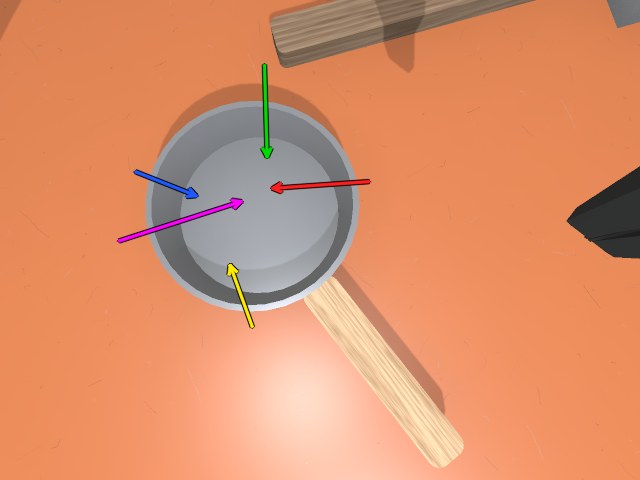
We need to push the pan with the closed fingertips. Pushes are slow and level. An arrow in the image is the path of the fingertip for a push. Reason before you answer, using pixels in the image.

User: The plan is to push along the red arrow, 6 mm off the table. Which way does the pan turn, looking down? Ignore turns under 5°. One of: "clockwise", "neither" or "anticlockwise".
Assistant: Center of mass: [268, 224]
Path: [368, 181] to [272, 188]
Looking along the push, its line passes 25 mm right of the center of mass.
Pushing on the right turns it counterclockwise.
Answer: anticlockwise
